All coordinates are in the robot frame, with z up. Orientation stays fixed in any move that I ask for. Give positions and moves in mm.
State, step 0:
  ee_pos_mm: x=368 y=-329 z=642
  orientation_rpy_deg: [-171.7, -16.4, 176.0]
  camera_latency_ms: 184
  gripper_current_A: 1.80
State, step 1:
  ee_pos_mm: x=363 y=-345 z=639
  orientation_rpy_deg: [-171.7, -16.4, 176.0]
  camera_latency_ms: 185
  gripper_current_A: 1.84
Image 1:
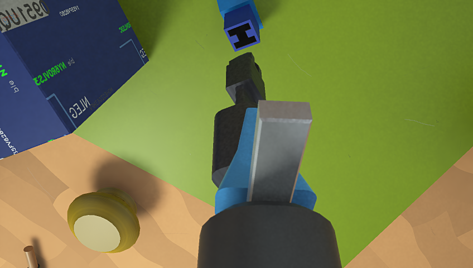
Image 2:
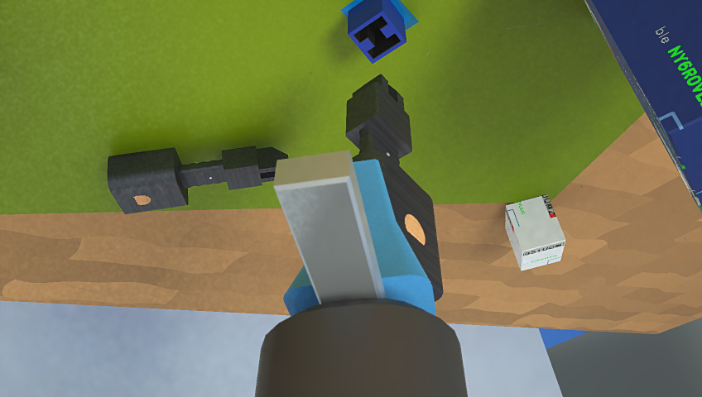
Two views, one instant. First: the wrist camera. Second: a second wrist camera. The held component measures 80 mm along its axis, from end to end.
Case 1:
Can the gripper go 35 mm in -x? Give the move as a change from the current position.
x=-35 y=0 z=0
